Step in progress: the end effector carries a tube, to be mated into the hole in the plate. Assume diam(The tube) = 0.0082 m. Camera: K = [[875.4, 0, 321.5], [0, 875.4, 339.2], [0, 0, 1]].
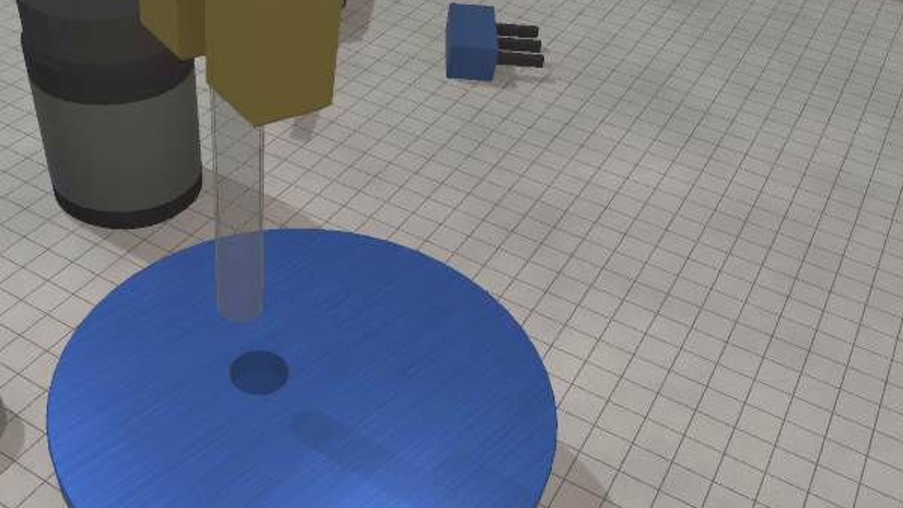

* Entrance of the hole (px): [259, 372]
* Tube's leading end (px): [240, 307]
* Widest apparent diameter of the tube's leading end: 45 px
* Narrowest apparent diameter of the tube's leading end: 29 px
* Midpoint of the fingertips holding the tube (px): [231, 69]
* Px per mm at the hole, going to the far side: 3.6
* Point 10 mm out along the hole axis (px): [258, 337]
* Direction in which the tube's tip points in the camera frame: [-0.06, 0.72, 0.69]
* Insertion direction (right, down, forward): [-0.04, 0.70, 0.71]
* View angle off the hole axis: 42°
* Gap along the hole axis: 21 mm
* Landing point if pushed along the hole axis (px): [243, 383]
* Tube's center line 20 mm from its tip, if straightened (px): [236, 220]
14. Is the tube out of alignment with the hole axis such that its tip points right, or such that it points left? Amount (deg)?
1° left
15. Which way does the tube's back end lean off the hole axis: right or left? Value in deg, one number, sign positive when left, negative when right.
-1
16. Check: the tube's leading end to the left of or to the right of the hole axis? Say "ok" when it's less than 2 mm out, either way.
Left
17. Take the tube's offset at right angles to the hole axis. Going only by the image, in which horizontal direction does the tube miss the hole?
Leftward
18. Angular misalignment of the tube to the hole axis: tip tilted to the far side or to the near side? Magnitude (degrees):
2° to the near side
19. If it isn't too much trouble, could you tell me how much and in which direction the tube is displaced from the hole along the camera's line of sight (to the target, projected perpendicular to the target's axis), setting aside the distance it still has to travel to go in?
3 mm toward the camera
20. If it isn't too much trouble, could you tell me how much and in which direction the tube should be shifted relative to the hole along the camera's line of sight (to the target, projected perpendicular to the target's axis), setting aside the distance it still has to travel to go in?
3 mm away from the camera
